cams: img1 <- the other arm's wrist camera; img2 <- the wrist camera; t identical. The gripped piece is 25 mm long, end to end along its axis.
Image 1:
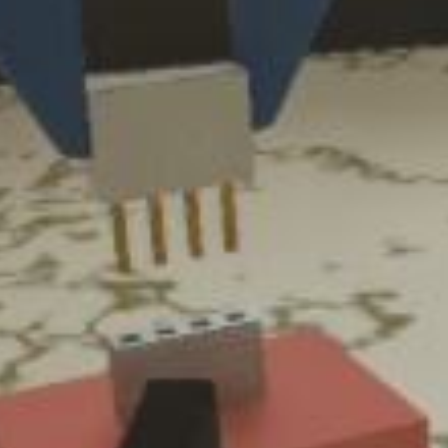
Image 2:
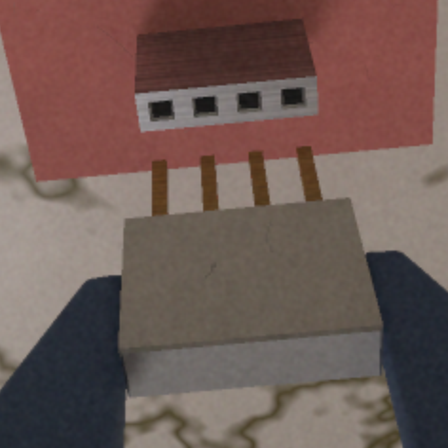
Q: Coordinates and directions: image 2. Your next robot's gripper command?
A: It's lined up and straight, so guide it straight in.
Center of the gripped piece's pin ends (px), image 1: (178, 260)
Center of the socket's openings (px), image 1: (183, 327)
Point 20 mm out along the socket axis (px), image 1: (170, 186)
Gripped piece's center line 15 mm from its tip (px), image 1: (168, 152)
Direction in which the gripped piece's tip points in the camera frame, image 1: [0.04, 0.92, 0.40]
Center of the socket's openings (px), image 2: (227, 104)
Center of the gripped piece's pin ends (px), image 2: (231, 158)
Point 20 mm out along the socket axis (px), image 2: (240, 233)
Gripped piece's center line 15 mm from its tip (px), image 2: (243, 268)
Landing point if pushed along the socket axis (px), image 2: (226, 102)
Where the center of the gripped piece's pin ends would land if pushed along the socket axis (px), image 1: (184, 327)
